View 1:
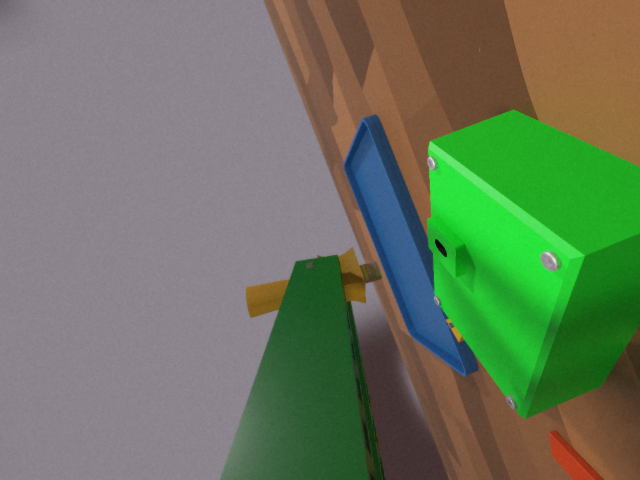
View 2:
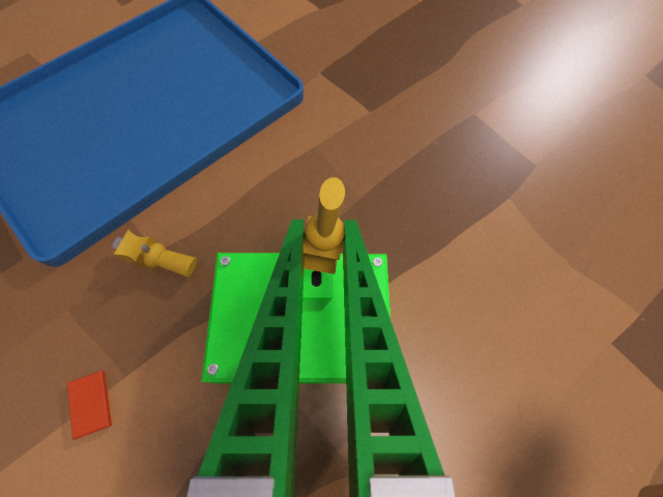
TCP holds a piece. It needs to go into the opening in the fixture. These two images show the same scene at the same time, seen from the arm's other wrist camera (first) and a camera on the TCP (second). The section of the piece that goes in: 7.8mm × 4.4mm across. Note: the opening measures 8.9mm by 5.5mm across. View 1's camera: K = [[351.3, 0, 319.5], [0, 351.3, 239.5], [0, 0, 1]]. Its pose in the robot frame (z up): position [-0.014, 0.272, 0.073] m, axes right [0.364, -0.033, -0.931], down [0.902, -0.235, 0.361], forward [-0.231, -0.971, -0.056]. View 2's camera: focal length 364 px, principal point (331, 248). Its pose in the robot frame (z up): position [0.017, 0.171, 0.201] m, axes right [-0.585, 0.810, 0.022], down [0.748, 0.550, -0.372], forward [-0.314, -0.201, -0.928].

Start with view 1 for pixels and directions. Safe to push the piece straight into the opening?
No. Swing the piece's tail end 8° down in the image, pivoting on its leading end. Twist it 9° counterclockwise, as seen from its tail end. Move the piece 0.9 mm down in the image and 1.3 mm away from the camera. Then slide it straight in.

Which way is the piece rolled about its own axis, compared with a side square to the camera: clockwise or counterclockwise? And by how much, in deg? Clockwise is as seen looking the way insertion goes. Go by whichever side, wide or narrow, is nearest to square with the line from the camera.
Counterclockwise, 33°
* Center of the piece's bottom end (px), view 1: (378, 270)
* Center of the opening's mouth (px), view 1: (440, 248)
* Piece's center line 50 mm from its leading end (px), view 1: (251, 301)
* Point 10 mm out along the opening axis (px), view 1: (417, 257)
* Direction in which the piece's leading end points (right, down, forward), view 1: [0.97, -0.23, 0.04]
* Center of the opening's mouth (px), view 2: (316, 278)
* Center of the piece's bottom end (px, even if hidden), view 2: (318, 261)
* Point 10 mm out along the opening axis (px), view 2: (316, 272)
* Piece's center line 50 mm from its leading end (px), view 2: (332, 194)
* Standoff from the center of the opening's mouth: 26.2 mm
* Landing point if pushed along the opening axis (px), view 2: (319, 278)
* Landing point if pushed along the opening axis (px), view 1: (441, 245)
